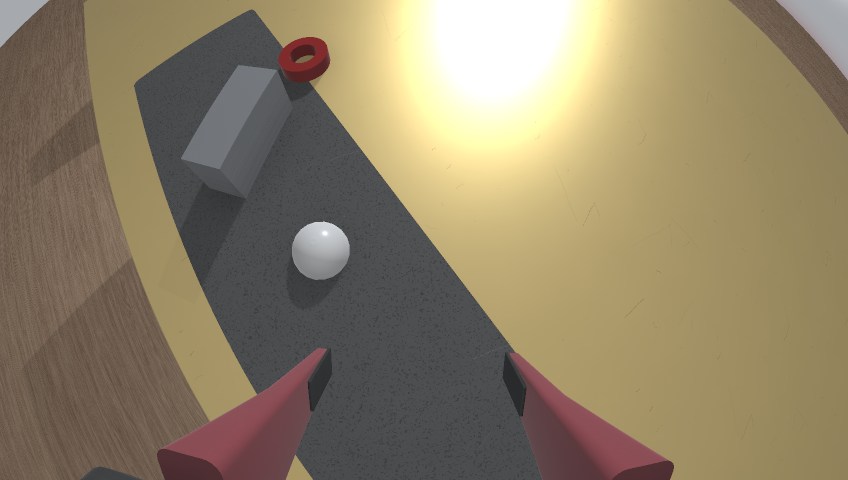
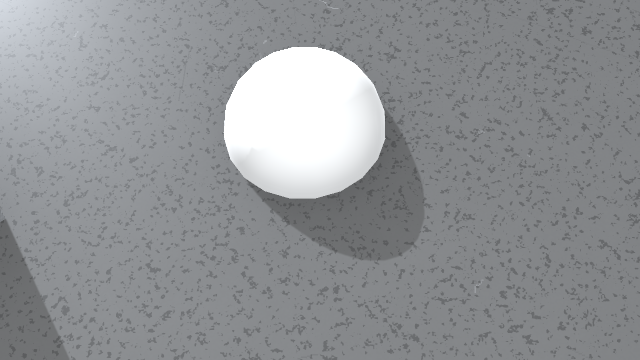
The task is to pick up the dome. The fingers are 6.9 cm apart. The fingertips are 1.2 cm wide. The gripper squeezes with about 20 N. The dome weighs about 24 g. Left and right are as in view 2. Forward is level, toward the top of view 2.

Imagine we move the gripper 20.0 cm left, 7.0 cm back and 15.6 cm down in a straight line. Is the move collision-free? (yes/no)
yes
